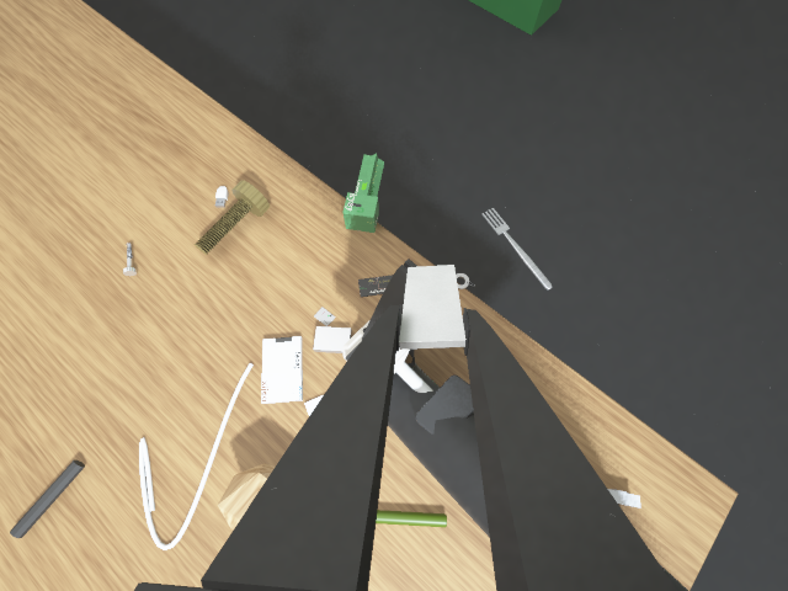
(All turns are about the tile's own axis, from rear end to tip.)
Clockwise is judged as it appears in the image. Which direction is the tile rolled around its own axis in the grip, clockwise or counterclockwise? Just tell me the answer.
counterclockwise
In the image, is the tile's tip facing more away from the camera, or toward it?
away
